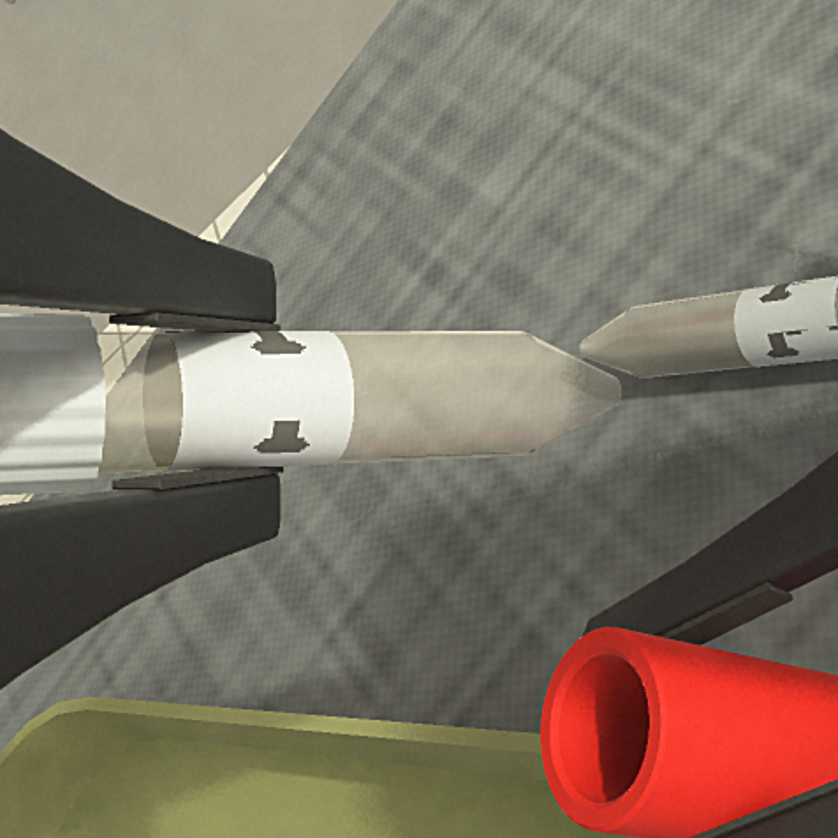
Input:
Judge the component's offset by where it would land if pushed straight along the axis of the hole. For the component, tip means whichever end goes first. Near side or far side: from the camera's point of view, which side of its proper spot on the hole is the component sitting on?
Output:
Far side

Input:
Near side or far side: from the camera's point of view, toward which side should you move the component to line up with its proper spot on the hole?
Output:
Near side

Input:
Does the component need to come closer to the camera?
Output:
Yes.

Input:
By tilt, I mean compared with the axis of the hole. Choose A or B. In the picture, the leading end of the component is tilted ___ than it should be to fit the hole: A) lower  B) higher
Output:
B

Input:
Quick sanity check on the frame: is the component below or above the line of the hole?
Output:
Above

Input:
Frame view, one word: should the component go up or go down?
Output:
down

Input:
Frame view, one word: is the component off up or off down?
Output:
up
